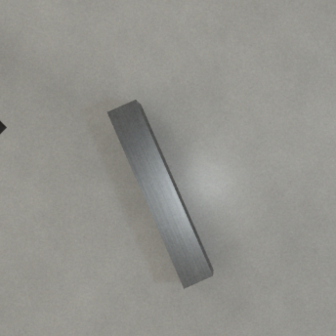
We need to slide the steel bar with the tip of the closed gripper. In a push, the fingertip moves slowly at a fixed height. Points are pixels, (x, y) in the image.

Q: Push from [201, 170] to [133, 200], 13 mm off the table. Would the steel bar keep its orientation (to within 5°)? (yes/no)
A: no
